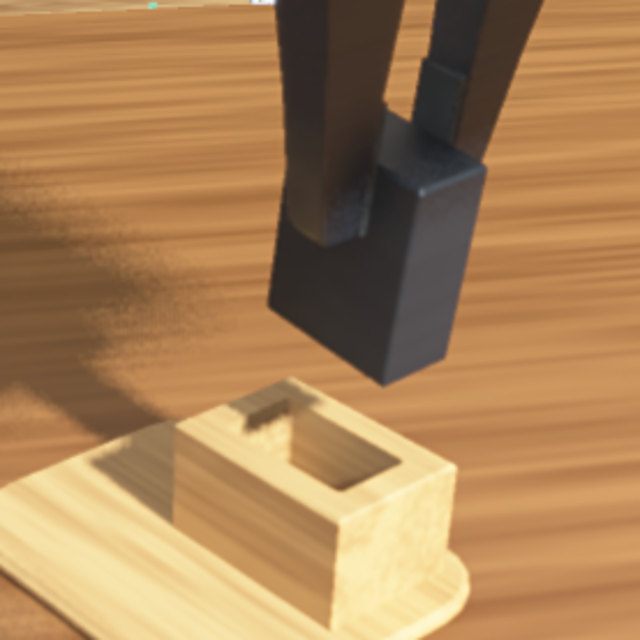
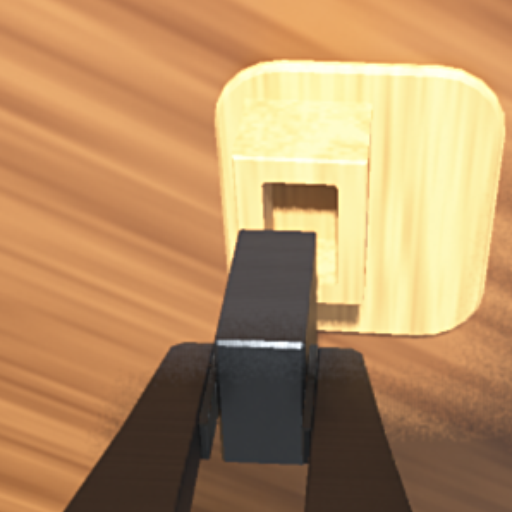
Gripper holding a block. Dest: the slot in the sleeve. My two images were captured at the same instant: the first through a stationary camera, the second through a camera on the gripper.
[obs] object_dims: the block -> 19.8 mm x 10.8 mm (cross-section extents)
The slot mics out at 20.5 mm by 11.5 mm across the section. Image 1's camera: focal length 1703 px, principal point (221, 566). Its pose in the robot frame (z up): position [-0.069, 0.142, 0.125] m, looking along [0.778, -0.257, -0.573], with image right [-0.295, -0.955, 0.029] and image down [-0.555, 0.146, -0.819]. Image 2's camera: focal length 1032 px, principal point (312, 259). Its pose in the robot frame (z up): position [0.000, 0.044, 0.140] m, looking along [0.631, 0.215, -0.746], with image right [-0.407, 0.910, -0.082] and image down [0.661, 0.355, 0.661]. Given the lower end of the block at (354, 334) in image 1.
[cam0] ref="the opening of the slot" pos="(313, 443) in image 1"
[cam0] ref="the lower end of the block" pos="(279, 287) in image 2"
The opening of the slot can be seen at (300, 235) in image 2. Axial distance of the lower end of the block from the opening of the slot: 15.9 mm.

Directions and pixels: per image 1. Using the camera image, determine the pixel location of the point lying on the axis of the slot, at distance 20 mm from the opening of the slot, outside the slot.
(324, 294)
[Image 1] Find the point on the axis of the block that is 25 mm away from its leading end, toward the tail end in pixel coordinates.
(389, 139)
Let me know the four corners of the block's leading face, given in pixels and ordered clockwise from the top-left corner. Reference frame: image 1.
(269, 309), (328, 285), (441, 360), (382, 388)
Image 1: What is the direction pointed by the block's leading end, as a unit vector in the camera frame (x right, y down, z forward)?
[-0.10, 0.75, 0.66]
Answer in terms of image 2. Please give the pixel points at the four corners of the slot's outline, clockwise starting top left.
(261, 181), (338, 184), (337, 286), (266, 282)
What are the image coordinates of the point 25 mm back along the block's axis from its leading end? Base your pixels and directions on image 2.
(261, 407)
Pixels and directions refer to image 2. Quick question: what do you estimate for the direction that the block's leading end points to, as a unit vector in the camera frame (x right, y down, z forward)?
[0.06, -0.56, 0.83]
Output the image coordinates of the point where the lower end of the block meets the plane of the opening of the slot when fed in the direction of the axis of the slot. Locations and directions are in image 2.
(290, 216)
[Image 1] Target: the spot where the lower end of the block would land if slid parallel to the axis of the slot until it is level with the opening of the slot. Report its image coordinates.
(344, 451)
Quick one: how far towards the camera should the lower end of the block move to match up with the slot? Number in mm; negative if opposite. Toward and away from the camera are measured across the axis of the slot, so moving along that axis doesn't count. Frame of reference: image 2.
-3.6
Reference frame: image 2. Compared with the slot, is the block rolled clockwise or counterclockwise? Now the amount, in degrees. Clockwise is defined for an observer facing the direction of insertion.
0°
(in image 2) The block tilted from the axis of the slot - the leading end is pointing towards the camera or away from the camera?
away
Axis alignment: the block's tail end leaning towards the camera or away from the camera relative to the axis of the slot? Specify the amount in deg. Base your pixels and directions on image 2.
towards, 8°
